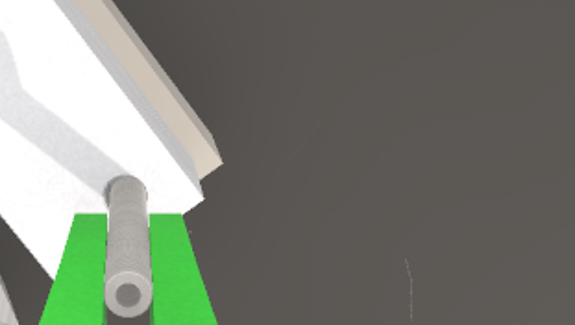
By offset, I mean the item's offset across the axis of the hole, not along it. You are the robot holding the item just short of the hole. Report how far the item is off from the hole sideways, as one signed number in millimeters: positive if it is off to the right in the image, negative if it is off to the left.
+0.6 mm
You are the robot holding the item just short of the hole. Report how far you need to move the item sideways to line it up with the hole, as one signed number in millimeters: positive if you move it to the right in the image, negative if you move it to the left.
-0.6 mm
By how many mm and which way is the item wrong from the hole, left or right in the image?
0.6 mm right
